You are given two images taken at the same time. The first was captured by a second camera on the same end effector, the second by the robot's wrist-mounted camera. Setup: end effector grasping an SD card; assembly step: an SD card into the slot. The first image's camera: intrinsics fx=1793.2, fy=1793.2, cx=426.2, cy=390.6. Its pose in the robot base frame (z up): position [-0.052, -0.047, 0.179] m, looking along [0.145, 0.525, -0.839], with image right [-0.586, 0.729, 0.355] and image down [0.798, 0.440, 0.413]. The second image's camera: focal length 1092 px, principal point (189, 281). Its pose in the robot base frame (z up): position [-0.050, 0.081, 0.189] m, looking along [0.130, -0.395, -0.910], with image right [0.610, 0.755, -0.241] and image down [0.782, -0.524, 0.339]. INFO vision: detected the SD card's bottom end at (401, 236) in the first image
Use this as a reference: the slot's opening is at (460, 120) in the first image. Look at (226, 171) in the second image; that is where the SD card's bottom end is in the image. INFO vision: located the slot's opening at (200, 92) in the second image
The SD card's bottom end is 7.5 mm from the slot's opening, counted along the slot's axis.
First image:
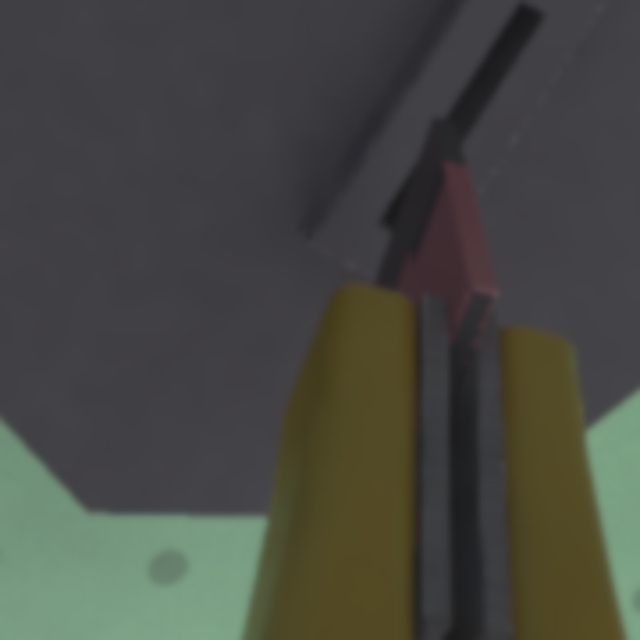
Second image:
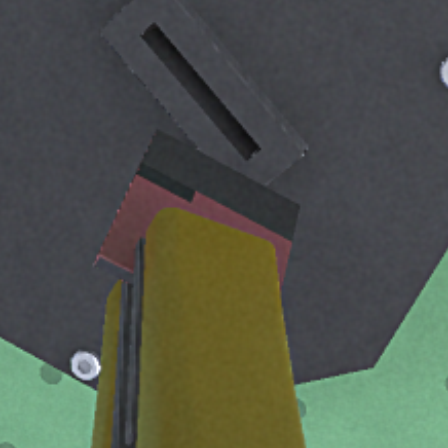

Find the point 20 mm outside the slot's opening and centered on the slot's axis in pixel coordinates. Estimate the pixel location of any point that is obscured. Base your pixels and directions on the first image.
(548, 188)
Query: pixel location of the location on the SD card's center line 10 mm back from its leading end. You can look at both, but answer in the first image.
(410, 287)
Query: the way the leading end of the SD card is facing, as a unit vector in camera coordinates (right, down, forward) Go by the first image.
[-0.08, -0.52, 0.85]
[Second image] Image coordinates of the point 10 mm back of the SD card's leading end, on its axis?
(213, 208)
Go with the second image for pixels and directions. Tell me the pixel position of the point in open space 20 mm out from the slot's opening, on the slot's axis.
(166, 119)
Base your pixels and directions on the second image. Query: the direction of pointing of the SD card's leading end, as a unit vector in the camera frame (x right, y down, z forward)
[0.20, -0.60, 0.78]
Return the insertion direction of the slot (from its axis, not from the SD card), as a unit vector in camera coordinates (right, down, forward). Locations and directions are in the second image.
[0.24, -0.34, 0.91]
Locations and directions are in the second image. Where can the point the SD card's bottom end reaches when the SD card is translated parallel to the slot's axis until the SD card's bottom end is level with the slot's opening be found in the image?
(236, 159)
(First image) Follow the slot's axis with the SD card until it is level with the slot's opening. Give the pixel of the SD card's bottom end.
(374, 209)
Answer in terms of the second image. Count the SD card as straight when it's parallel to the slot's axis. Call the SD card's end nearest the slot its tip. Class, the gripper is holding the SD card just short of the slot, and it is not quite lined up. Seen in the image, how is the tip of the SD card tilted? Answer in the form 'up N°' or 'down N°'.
up 17°
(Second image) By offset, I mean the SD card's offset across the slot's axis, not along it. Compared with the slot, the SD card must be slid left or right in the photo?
Left
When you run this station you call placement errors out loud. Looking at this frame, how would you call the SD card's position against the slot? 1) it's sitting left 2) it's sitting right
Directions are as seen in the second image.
2
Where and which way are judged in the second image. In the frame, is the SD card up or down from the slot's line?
It's down from the line in the frame.
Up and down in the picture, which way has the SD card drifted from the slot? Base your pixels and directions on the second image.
Down
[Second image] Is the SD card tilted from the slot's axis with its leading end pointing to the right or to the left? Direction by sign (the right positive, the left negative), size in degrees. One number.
-2
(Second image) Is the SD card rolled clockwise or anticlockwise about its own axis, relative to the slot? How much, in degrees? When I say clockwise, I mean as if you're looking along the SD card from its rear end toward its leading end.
Anticlockwise, 18°
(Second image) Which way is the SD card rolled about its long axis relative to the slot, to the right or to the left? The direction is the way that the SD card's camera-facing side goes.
Left
